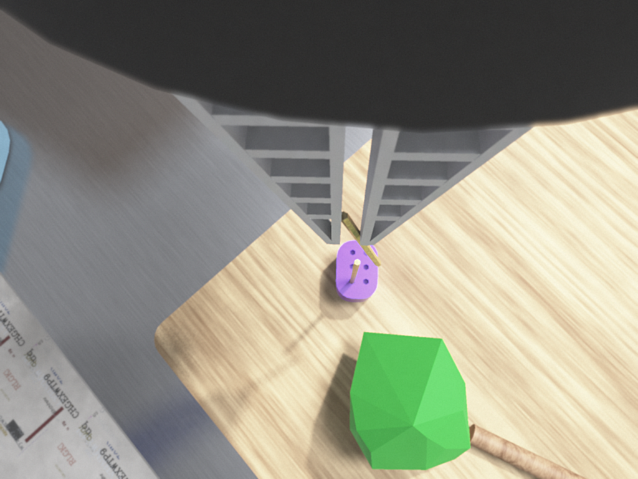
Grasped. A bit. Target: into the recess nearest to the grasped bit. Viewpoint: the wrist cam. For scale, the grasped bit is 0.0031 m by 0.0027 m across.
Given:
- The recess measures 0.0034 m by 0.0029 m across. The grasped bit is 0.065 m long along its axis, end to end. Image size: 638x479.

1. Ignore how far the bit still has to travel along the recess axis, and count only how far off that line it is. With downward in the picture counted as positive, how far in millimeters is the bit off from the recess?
+1 mm
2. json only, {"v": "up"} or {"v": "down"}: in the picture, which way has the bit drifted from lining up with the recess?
{"v": "down"}
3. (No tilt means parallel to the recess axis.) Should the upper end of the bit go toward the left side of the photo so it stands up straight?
No
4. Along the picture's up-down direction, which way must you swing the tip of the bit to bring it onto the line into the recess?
Upward
